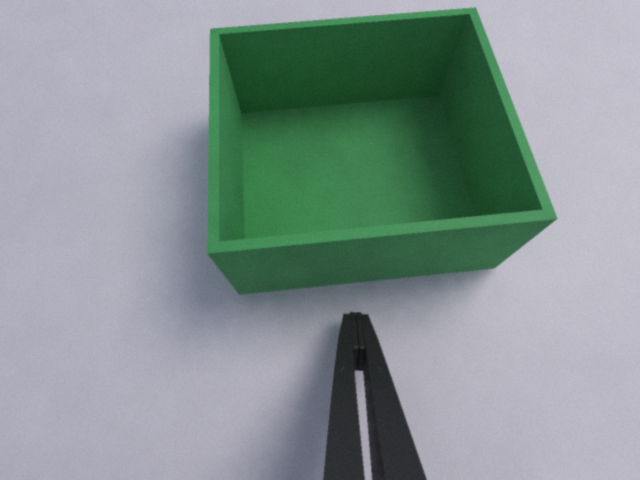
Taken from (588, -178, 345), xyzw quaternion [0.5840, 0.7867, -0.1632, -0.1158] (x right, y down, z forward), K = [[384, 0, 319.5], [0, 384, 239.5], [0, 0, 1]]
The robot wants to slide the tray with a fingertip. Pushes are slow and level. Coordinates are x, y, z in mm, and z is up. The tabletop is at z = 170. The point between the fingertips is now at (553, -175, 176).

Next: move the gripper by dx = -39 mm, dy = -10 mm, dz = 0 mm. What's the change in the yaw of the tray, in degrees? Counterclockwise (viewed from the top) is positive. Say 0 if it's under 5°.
0
